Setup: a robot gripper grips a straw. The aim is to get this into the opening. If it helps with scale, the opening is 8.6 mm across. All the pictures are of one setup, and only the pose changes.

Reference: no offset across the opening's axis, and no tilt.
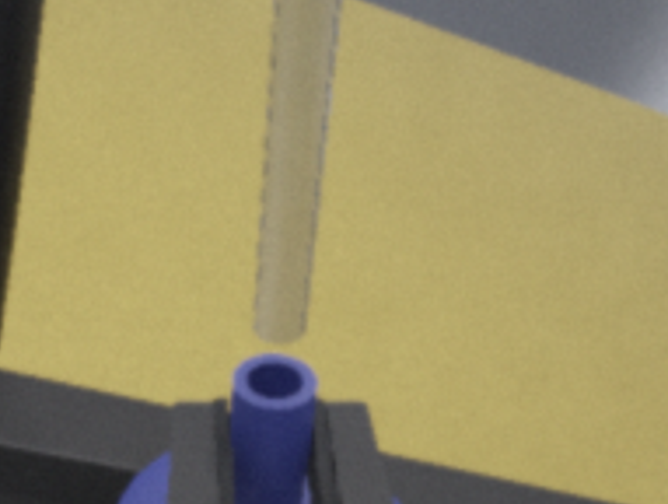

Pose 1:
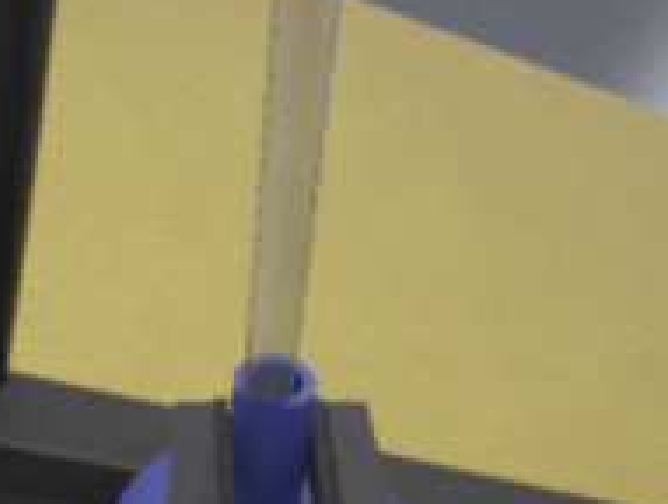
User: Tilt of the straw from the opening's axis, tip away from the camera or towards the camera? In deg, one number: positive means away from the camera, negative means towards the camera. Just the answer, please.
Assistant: 3

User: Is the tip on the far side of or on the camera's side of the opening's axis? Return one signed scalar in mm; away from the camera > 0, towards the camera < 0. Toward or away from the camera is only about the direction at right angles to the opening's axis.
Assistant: -1.1

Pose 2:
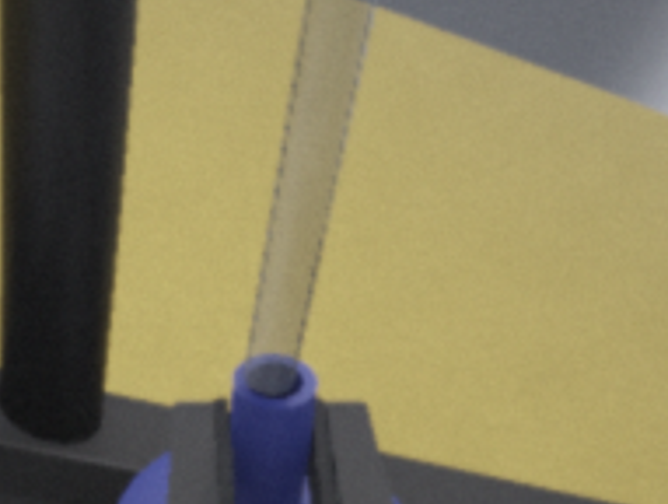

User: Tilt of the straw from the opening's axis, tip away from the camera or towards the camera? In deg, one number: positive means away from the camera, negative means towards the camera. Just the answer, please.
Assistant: 3

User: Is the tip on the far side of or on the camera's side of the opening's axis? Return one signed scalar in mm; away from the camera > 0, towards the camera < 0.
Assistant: -1.0

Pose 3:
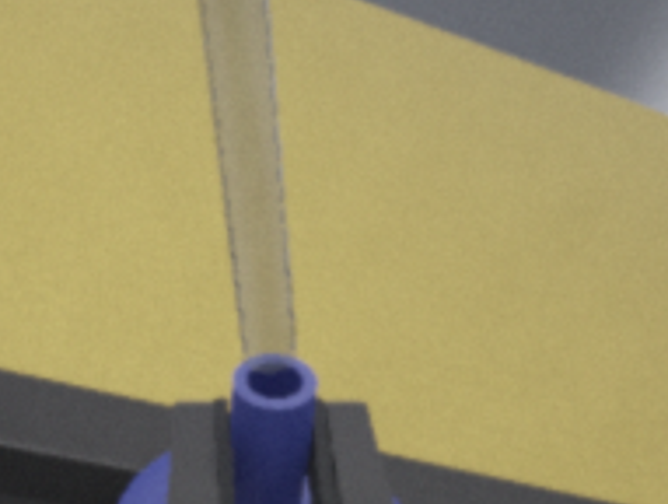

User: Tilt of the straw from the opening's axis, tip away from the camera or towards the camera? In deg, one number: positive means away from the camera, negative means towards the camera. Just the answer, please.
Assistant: 0

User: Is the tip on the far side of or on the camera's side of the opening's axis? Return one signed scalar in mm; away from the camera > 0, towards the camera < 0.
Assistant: -5.9

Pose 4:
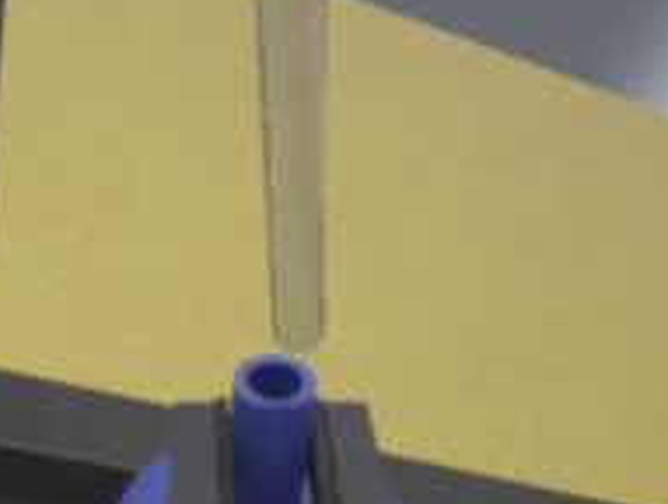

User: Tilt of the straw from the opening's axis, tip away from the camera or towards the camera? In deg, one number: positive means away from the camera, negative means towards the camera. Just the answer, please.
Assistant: 11

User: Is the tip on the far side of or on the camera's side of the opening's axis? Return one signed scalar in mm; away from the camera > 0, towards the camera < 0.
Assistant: 2.4

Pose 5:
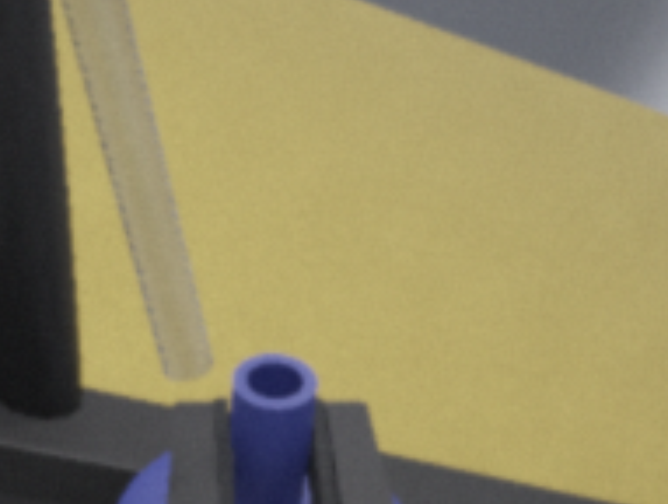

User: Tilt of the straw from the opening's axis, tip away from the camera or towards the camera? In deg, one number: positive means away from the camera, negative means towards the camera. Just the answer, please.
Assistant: -7

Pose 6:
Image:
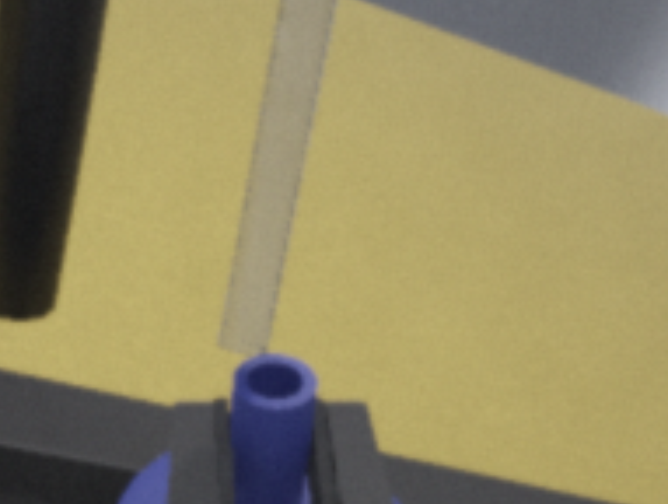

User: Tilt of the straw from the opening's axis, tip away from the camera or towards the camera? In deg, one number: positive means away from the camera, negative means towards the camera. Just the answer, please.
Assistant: -25

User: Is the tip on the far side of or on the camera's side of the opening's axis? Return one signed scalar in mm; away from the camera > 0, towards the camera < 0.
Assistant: 2.3

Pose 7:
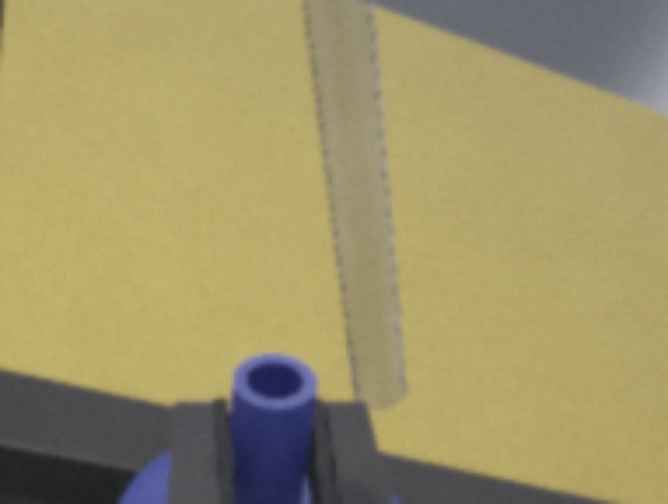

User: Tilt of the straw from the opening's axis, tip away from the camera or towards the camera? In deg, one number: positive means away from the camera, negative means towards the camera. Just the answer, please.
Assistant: 0

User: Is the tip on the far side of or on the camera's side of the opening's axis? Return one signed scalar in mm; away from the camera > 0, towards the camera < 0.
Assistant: -2.1
